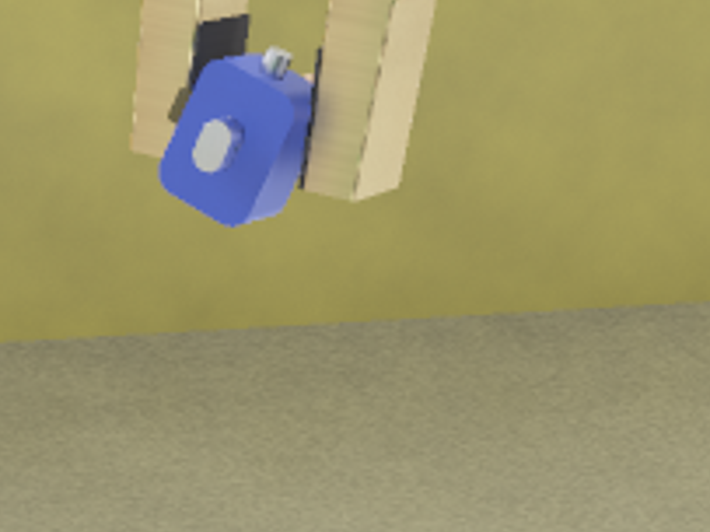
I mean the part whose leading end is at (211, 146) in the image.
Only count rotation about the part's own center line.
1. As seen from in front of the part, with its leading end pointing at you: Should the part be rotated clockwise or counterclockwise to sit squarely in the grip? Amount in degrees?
Counterclockwise, 17°

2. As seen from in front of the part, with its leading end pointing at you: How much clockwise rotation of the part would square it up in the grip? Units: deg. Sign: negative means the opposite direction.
-17
